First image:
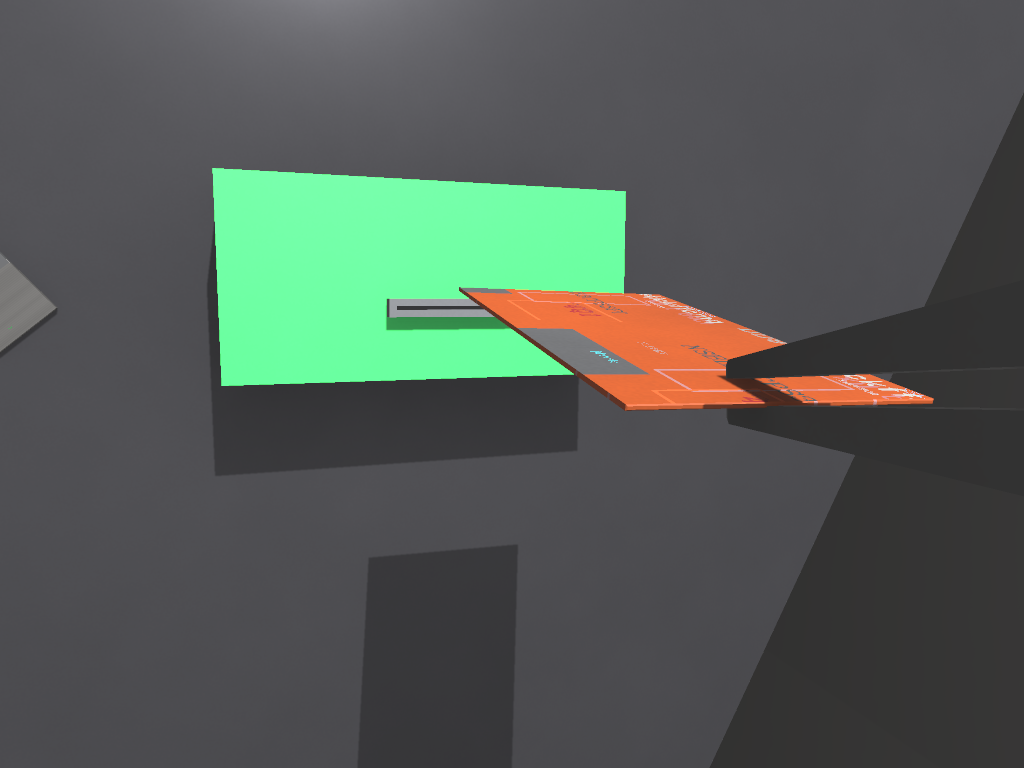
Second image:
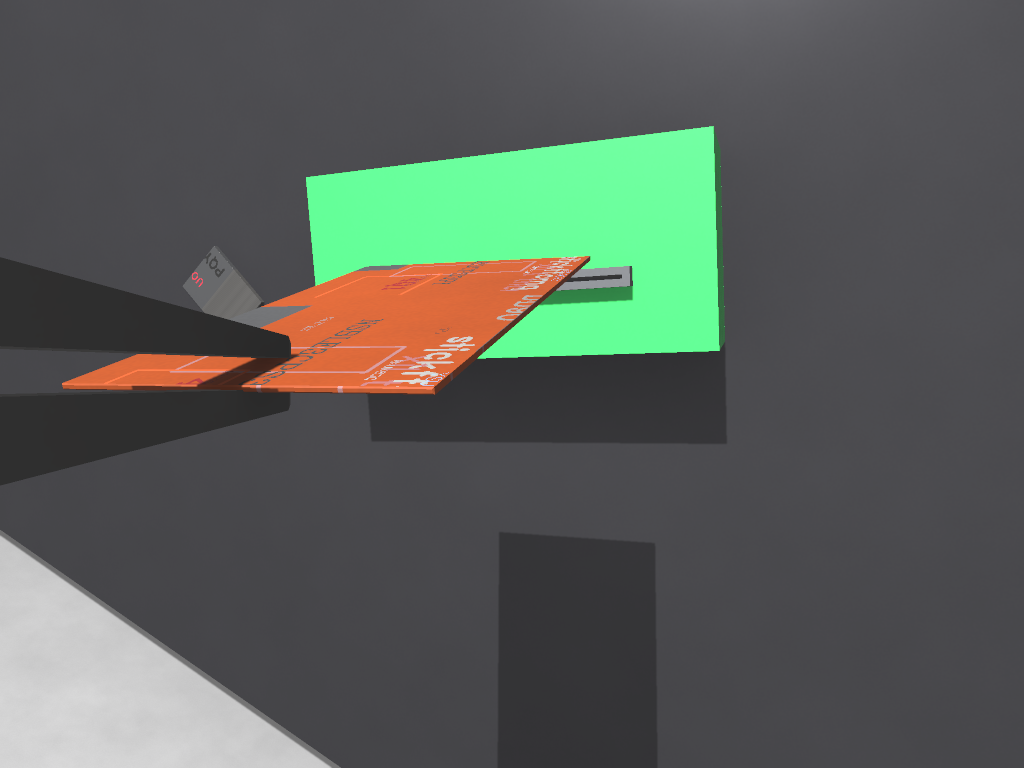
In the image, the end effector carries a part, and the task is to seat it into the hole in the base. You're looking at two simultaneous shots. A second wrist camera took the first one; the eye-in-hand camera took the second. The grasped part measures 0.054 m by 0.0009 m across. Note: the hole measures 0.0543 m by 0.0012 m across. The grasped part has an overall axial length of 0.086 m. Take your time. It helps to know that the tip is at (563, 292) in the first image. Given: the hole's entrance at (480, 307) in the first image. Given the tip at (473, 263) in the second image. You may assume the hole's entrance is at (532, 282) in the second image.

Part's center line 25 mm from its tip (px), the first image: (607, 314)
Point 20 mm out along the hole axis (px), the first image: (500, 308)
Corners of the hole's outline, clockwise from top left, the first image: (400, 305), (555, 305), (555, 309), (400, 309)
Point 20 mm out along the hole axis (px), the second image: (511, 282)
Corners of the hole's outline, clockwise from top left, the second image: (453, 285), (618, 274), (618, 278), (453, 289)
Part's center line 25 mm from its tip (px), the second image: (429, 285)
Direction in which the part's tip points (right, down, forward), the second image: [0.30, -0.32, 0.90]
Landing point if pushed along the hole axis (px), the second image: (544, 267)
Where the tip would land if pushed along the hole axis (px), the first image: (492, 294)

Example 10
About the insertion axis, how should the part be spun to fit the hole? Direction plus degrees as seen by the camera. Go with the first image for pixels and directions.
CCW 1.6°

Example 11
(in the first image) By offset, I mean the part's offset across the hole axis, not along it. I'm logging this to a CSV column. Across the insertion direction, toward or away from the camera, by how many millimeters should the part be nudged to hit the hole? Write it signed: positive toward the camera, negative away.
3.9

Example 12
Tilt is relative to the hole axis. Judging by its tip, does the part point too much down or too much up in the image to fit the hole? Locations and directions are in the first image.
up

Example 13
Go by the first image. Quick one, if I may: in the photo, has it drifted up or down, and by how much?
Up, 4.1 mm

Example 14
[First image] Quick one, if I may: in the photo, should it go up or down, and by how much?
Down, 4.1 mm

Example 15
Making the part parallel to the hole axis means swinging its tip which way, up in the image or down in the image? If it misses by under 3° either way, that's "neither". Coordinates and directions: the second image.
Down

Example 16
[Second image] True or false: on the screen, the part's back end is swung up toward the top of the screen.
False

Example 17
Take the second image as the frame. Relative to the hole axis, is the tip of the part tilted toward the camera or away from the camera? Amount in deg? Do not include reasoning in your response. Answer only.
Away, 1.1°

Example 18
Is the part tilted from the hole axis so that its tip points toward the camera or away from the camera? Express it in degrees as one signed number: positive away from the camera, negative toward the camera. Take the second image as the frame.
1.1
